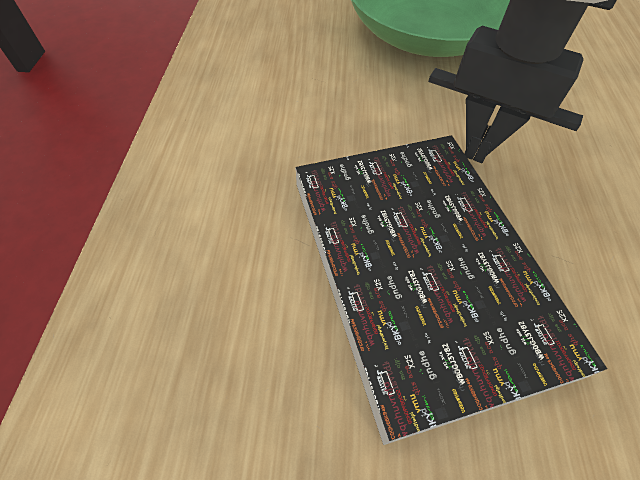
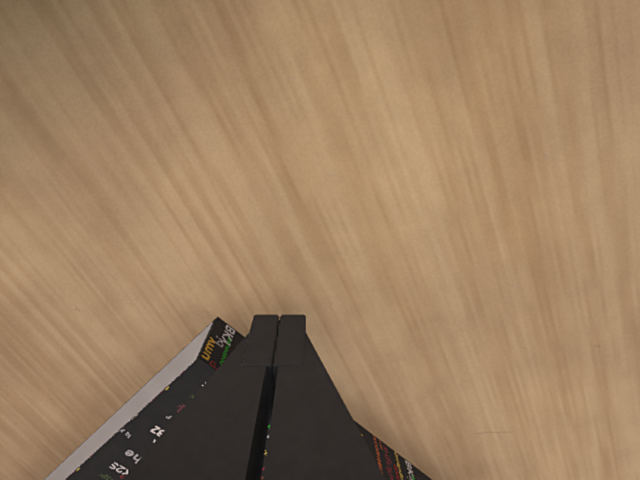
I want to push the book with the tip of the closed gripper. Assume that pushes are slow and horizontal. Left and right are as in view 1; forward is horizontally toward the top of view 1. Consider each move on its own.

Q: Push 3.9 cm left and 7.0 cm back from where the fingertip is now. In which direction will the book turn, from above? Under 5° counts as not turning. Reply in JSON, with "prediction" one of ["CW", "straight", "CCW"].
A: {"prediction": "CCW"}

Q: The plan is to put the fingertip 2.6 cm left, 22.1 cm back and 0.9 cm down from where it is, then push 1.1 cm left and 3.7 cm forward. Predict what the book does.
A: It slides along with almost no turn.

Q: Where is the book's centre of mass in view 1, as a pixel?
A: [424, 260]

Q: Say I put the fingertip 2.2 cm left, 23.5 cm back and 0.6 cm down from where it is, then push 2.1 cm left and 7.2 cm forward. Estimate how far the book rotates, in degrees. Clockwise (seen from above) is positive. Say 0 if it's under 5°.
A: 0

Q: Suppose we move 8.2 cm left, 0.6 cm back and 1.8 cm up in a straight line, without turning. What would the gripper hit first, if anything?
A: The book

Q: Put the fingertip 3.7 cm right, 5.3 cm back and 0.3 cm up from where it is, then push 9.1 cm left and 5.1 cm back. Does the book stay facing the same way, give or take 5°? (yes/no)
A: yes

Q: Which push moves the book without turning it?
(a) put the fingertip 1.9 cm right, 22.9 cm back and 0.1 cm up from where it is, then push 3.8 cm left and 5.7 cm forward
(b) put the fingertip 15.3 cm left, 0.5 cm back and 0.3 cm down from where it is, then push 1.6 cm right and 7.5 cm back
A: (a)

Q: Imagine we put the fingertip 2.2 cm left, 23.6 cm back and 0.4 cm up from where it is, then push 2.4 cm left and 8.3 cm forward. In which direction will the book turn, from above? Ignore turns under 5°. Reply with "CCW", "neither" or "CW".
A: neither

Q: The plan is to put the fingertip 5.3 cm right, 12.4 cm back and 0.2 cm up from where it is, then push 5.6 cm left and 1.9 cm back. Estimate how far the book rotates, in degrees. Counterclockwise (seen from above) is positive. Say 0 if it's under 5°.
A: -14

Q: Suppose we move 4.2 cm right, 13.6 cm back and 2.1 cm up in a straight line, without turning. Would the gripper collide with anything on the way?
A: No.

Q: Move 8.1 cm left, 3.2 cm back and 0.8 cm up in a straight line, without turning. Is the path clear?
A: No

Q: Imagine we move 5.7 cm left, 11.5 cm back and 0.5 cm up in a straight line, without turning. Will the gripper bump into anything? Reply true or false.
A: true
